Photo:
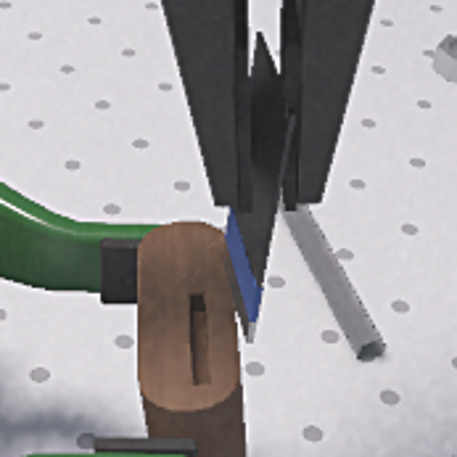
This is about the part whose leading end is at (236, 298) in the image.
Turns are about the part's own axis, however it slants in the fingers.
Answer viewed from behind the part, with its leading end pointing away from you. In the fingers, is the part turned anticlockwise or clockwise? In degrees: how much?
Anticlockwise, 11°

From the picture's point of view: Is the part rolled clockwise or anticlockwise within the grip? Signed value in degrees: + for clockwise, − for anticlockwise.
-11

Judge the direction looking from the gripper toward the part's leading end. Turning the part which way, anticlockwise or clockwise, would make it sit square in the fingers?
Clockwise

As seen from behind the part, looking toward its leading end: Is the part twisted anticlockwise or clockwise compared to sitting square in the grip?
Anticlockwise
